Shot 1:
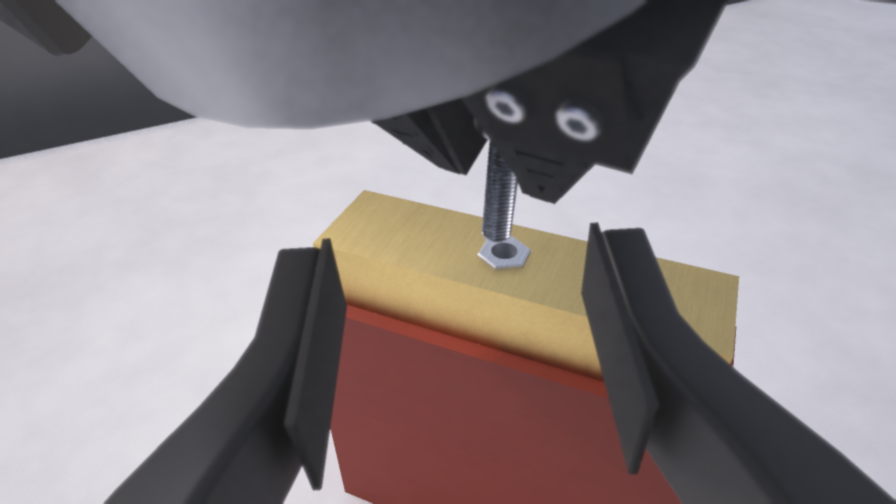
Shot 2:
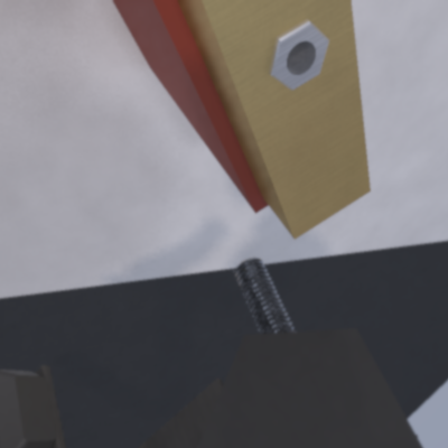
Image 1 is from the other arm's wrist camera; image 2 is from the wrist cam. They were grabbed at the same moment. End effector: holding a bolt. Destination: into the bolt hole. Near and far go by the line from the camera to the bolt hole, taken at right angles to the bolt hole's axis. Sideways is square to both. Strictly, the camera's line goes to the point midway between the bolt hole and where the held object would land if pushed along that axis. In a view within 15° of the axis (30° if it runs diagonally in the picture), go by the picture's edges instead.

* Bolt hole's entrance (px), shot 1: (504, 250)
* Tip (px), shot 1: (496, 233)
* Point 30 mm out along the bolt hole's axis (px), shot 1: (509, 155)
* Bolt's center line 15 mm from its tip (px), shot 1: (502, 175)
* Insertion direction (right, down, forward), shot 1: [0.01, 0.78, 0.63]
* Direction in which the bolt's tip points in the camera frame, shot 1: [-0.02, 0.67, 0.74]
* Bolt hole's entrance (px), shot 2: (301, 58)
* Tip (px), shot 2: (247, 265)
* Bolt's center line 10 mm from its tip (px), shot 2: (267, 310)
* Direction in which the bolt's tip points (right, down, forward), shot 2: [-0.40, -0.81, 0.44]
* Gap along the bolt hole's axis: 32 mm
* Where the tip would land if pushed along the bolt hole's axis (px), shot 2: (182, 165)
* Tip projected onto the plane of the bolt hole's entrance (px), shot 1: (491, 343)
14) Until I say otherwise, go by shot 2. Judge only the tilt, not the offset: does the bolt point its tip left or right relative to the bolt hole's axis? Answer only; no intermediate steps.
Right
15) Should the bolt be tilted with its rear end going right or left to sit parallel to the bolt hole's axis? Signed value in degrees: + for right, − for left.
9
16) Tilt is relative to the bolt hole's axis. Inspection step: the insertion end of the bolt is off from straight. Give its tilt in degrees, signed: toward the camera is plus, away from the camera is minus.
3°
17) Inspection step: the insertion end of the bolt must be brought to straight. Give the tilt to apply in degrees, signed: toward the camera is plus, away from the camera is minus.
-3°
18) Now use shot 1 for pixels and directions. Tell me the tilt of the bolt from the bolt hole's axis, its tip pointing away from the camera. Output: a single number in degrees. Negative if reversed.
9
